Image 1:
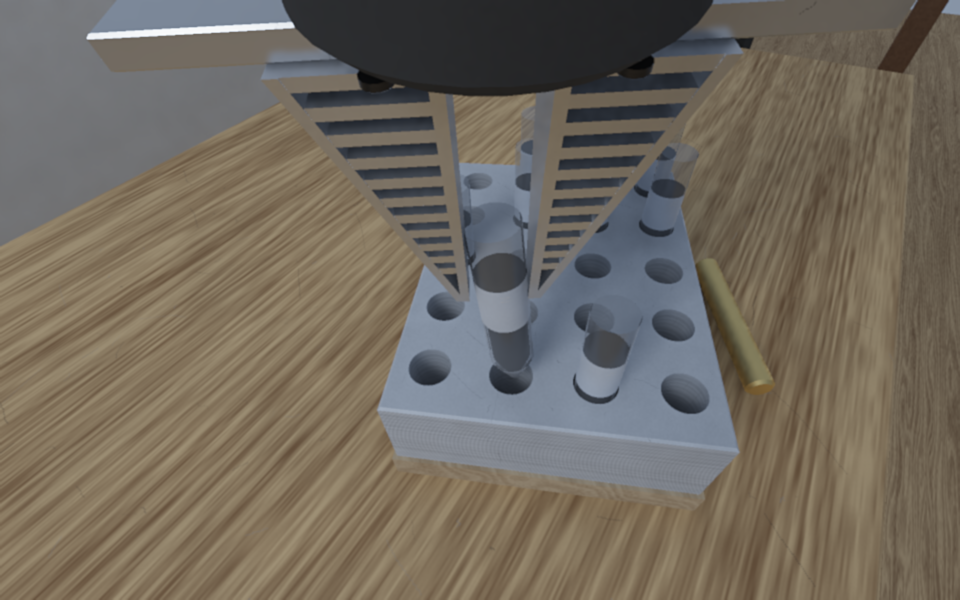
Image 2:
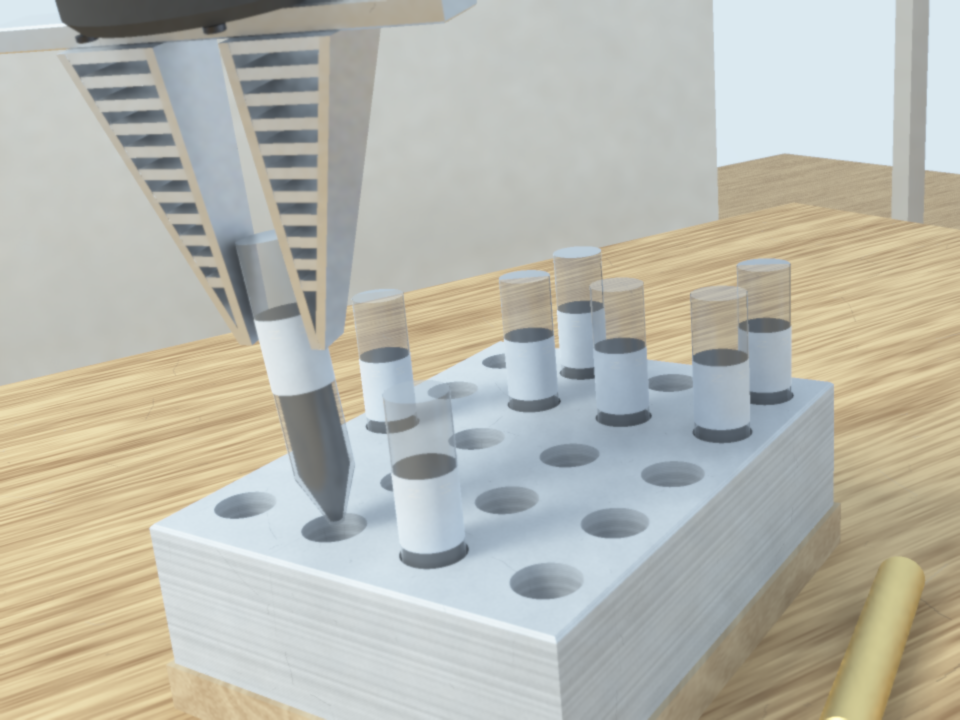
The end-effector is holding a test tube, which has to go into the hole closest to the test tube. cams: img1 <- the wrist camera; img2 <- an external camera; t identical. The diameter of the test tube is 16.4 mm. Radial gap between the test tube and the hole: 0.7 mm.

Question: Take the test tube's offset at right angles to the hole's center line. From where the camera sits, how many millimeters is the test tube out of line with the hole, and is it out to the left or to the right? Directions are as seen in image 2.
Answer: 0.9 mm, to the right
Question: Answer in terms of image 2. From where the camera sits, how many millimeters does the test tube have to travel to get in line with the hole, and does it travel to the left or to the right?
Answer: 0.9 mm, to the left
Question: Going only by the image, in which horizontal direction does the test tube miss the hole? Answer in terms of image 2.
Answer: Rightward
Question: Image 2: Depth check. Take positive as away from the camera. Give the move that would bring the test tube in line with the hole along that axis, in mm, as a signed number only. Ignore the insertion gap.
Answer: +1.2
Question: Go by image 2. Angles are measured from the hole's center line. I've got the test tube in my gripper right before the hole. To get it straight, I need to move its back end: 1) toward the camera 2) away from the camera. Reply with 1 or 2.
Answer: 1
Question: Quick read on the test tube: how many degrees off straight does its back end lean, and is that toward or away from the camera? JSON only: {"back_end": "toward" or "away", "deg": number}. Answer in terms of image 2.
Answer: {"back_end": "away", "deg": 2}
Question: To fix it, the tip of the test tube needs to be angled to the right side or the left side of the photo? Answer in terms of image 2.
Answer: It needs to be angled to the left side.
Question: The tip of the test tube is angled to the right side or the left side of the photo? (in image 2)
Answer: It is angled to the right side.
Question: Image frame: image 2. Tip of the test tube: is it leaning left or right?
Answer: Right.
